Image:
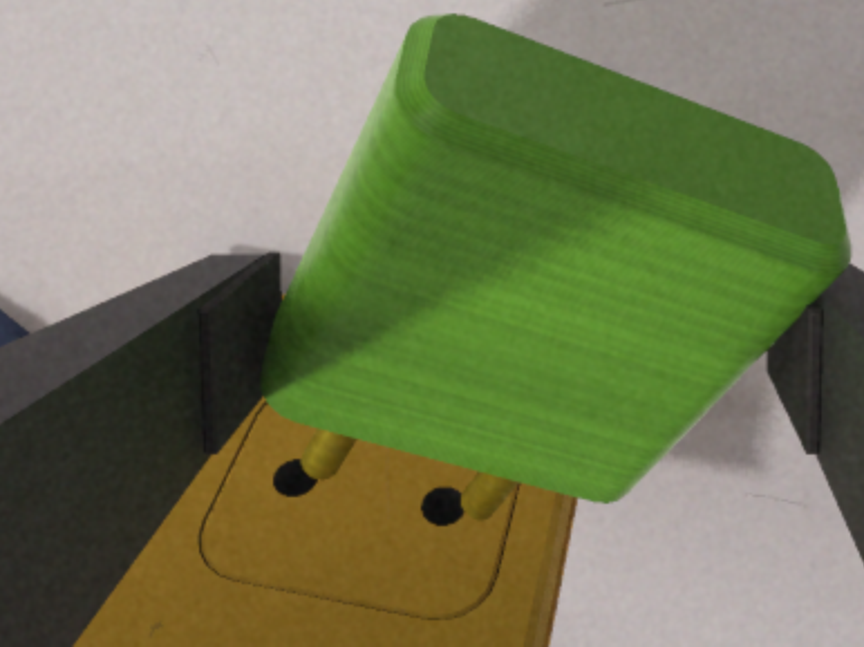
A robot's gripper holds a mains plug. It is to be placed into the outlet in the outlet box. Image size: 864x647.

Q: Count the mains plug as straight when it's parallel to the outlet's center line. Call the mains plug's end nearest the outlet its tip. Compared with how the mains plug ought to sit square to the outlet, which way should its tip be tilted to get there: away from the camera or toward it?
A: Toward it

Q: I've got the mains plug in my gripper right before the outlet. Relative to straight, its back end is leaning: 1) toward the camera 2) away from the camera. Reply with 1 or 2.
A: 1

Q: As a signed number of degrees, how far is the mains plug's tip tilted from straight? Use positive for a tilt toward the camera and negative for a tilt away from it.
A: -9°

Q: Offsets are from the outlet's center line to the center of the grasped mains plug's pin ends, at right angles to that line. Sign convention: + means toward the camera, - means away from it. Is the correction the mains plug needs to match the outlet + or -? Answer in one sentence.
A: The correction is -.

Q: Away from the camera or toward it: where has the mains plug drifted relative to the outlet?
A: Toward it

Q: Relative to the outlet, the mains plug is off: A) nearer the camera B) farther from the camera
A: A

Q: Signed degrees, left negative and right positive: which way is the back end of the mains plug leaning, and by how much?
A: +20°

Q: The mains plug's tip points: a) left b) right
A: a

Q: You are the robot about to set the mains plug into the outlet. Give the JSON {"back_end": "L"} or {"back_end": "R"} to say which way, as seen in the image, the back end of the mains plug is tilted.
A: {"back_end": "R"}

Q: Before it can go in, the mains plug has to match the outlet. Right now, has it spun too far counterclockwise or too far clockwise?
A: counterclockwise

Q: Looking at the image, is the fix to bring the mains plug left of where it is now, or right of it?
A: The fix is to bring it left.
